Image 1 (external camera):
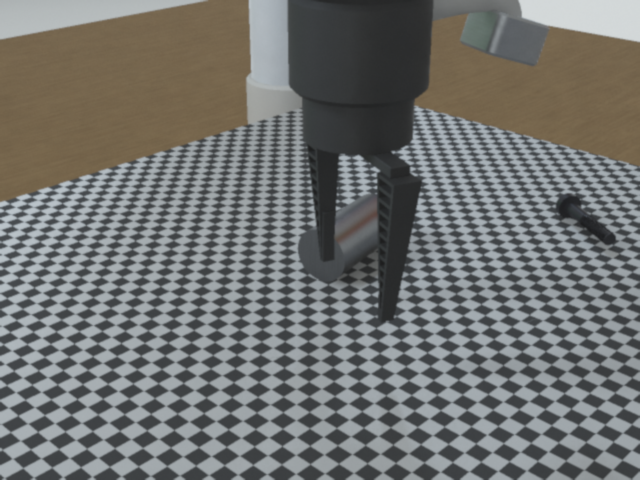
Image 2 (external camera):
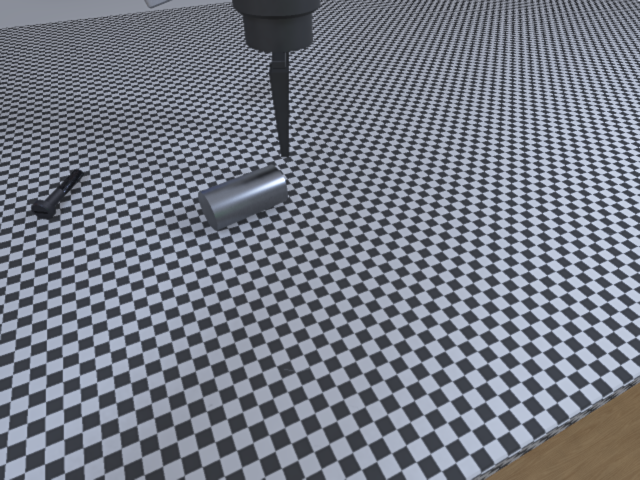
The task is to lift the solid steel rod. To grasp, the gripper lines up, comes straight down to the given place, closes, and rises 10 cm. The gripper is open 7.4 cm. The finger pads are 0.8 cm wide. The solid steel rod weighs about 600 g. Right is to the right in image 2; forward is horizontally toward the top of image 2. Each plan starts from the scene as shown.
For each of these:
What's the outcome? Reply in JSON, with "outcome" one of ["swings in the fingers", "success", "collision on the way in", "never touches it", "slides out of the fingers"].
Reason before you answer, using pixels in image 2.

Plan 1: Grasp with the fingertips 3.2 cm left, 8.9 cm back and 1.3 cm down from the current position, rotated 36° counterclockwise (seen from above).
Open fingertips: [225, 180] and [268, 218]
Their height above the table: 1.7 cm
Way in: clear.
The fingers overlap it by 2.0 cm from their tips.
Width at the pads: 3.7 cm
Once gripped, the pads press on it head-on.
Weight: about 600 g
Center of mass: [243, 196], 0.1 cm horizontally from the middle of where it's gripped
The pads can hold that.
Answer: {"outcome": "success"}

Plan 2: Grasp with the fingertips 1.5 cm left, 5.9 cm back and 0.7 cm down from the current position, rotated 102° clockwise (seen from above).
Open fingertips: [229, 170] and [304, 176]
Their height above the table: 2.4 cm
Way in: clear.
The fingers overlap it by 1.3 cm from their tips.
They meet a corner or a slope.
That's too steep for friction to hold.
Answer: {"outcome": "slides out of the fingers"}
